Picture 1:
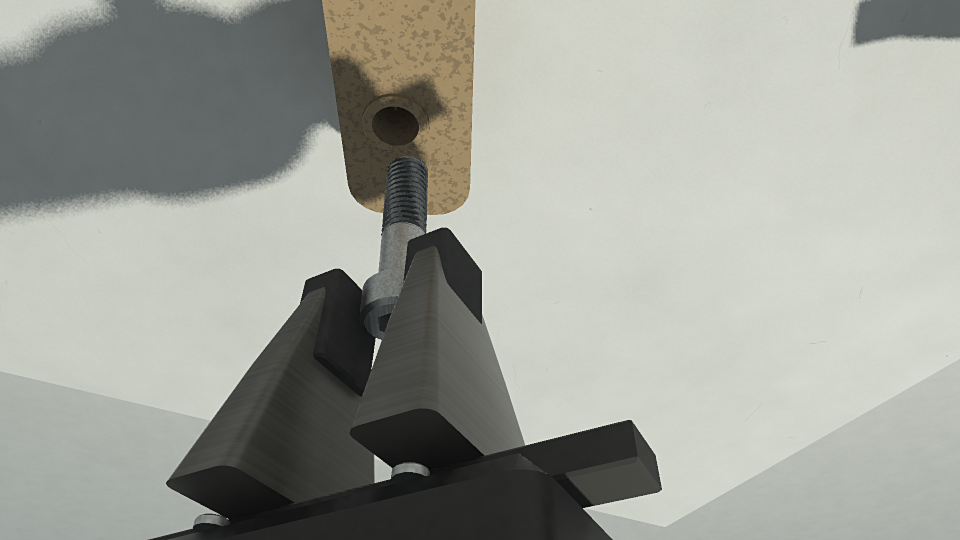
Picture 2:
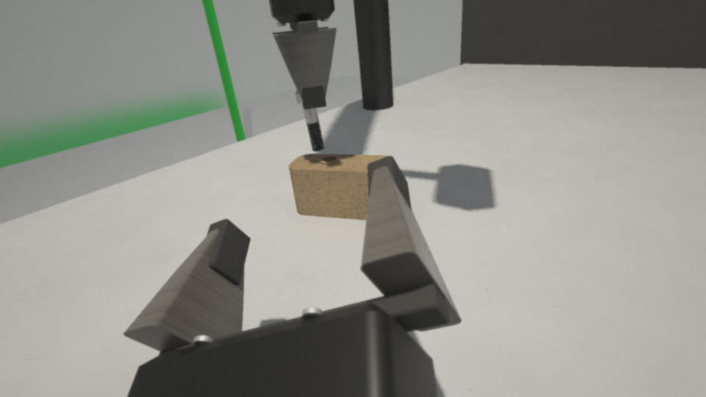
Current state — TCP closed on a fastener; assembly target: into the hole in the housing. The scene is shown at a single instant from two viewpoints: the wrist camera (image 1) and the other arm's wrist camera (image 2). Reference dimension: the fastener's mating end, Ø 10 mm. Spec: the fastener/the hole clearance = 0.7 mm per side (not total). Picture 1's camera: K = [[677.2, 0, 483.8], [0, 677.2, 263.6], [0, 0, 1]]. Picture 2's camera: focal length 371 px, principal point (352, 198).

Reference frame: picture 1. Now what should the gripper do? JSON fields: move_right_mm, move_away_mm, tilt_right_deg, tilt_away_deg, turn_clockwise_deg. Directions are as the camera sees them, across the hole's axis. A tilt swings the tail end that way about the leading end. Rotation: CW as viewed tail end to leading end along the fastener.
{"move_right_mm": -4.4, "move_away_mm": -5.7, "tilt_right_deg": -2, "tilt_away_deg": -3, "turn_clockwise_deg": 0}

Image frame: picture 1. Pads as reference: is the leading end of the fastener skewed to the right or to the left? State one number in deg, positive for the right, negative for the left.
0
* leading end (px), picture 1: (407, 170)
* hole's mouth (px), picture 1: (395, 126)
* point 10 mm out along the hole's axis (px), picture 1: (391, 151)
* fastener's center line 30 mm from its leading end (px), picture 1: (402, 265)
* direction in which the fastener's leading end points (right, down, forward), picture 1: [-0.03, -0.76, 0.65]
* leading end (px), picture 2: (318, 149)
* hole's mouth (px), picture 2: (329, 158)
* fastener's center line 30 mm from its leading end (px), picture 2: (310, 110)
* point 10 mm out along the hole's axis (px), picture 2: (327, 146)
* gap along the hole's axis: 8.8 mm
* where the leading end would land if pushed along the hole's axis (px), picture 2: (320, 160)
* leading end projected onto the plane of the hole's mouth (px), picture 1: (410, 148)

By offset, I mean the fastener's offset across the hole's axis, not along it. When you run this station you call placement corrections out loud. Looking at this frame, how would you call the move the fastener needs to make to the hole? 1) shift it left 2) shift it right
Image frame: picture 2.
2

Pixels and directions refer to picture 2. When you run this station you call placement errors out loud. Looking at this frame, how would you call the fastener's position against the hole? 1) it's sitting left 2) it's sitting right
1

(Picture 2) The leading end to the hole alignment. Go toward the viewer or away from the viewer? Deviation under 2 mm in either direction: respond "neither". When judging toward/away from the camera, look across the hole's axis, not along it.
neither
